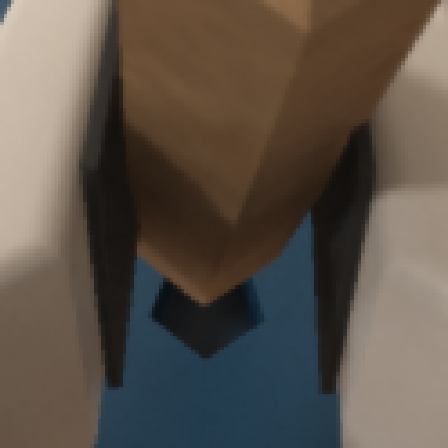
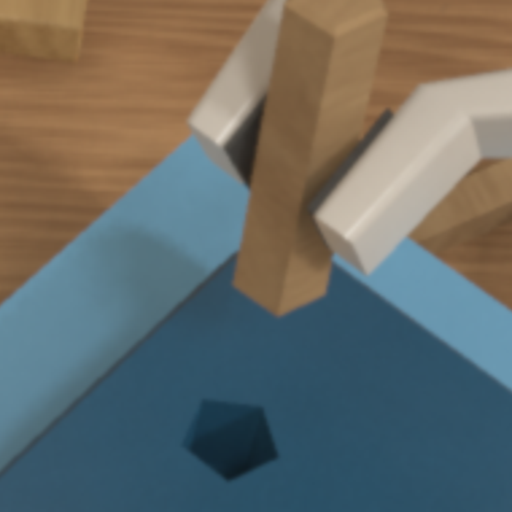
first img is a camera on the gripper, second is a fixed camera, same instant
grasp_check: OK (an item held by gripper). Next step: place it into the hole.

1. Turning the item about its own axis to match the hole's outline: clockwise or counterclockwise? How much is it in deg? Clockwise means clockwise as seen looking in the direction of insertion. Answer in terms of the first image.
0.0°
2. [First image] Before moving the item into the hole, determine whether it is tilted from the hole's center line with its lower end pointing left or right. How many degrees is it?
2.7° left
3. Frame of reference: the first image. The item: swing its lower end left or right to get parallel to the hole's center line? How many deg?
2.7° right
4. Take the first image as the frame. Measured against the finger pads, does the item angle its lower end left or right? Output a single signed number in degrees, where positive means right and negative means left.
-4.0
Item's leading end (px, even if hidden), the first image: x=206, y=234
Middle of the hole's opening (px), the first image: x=207, y=300
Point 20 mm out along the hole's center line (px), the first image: x=209, y=272
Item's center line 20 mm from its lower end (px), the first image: x=223, y=171
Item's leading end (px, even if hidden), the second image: x=278, y=281
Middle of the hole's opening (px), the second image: x=230, y=437
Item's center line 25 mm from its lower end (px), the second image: x=301, y=166
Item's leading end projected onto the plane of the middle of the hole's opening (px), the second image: x=235, y=438
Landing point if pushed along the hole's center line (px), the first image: x=203, y=304
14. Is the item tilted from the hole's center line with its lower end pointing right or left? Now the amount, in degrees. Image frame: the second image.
2.4° right
